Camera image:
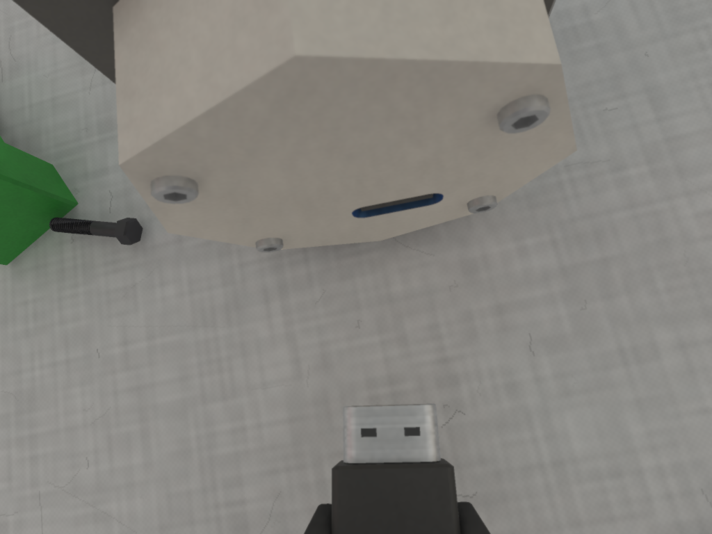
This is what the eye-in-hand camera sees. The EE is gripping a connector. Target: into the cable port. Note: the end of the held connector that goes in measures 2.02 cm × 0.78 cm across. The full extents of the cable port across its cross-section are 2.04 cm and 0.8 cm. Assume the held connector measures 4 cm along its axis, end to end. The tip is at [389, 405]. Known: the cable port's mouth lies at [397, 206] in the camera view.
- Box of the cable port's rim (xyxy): [352, 193, 443, 218]
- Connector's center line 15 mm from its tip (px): [392, 482]
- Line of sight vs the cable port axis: 72°
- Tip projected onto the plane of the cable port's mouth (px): [360, 221]
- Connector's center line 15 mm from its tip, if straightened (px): [400, 478]

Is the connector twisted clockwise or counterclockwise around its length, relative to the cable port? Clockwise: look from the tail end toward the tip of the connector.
Clockwise

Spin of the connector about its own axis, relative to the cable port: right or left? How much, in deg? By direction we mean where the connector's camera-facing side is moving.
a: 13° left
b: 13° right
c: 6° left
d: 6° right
d

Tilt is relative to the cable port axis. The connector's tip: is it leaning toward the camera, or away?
away

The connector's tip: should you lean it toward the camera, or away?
toward

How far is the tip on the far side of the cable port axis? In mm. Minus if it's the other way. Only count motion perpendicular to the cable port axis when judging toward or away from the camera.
6

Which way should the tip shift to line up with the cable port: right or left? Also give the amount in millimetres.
9 mm right

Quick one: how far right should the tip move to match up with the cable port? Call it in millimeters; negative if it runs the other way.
9

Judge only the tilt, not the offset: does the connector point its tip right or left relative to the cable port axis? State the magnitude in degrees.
6° right

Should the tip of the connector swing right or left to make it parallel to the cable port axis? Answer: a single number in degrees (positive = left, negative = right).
6
